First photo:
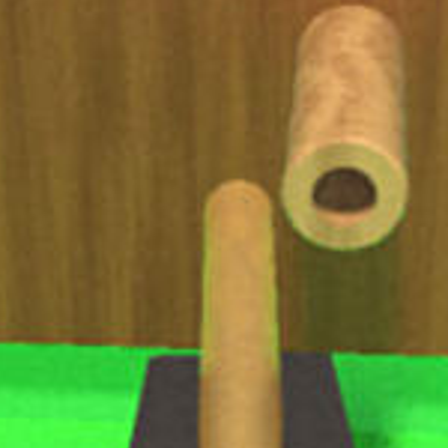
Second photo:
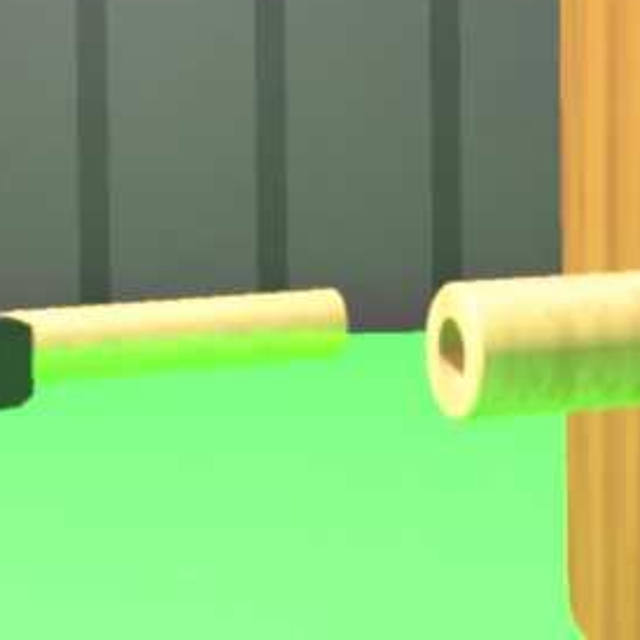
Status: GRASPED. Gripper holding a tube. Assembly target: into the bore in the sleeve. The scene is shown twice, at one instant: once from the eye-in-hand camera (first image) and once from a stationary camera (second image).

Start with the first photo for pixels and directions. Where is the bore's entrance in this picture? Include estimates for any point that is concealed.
(344, 196)
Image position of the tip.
(238, 211)
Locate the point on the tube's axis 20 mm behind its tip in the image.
(239, 318)
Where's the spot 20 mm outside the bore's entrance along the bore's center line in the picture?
(339, 298)
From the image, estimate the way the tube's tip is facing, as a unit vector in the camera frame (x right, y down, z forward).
[0.04, -0.55, 0.83]
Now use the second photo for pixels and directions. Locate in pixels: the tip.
(332, 324)
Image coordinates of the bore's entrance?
(451, 352)
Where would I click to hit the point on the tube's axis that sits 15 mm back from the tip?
(177, 336)
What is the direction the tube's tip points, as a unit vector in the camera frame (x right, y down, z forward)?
[0.84, -0.02, 0.54]
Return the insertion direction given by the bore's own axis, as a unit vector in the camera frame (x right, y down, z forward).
[0.88, -0.02, 0.48]
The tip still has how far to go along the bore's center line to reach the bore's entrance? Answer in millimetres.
7.6 mm
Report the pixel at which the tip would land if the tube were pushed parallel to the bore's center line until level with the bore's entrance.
(409, 319)
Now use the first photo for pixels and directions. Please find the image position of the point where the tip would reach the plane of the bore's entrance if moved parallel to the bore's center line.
(243, 175)
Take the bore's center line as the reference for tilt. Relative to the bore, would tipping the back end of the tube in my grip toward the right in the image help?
No
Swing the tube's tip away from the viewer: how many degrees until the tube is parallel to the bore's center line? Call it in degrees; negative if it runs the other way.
-0.3
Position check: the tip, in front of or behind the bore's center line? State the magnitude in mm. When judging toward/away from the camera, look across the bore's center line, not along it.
1.3 mm in front
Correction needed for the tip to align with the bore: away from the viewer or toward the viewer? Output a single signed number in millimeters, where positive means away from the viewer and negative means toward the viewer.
1.3
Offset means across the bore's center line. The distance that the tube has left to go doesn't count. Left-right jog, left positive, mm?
-10.0 mm
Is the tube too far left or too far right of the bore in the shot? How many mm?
Left, 10.0 mm
